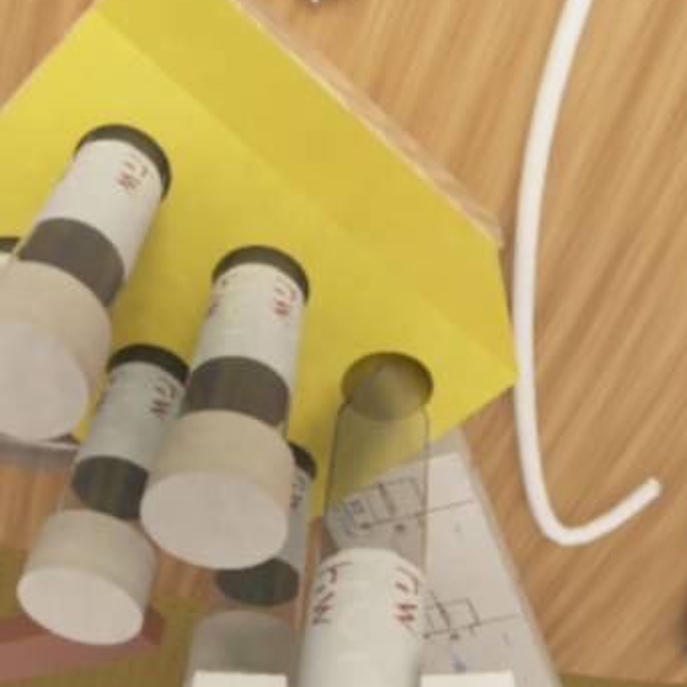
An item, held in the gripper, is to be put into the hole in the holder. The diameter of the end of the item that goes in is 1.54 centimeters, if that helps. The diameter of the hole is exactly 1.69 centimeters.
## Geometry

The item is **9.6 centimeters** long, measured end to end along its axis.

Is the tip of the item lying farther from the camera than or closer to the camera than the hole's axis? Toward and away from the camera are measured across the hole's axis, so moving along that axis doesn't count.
closer
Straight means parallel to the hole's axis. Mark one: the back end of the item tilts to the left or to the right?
left
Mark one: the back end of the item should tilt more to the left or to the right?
right
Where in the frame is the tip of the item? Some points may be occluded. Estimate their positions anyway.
[386, 371]
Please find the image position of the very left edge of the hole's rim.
[340, 387]
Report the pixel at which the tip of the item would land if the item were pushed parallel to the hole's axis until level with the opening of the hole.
[386, 366]
